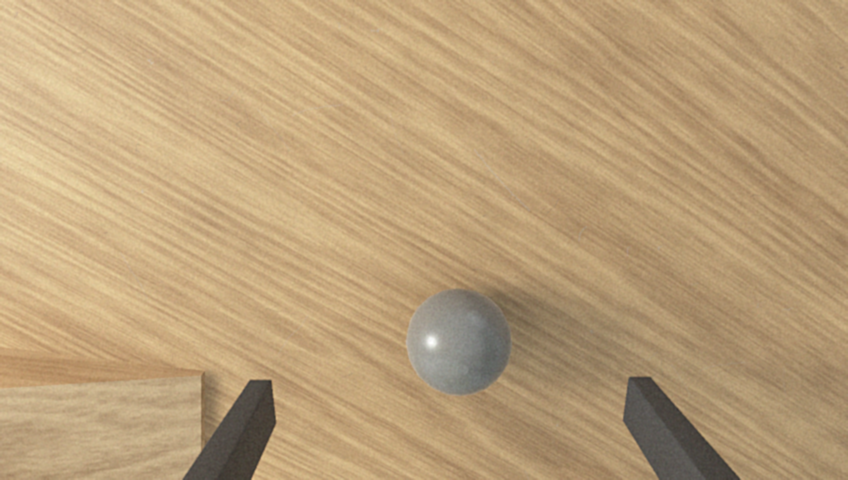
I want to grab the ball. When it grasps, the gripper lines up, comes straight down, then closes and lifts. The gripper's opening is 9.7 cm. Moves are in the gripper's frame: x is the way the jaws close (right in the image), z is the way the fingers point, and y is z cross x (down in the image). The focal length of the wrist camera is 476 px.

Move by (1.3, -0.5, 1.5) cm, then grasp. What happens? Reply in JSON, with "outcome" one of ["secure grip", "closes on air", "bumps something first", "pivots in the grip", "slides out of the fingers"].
{"outcome": "secure grip"}

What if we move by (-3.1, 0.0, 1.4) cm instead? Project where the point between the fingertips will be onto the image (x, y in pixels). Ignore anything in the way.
(344, 373)
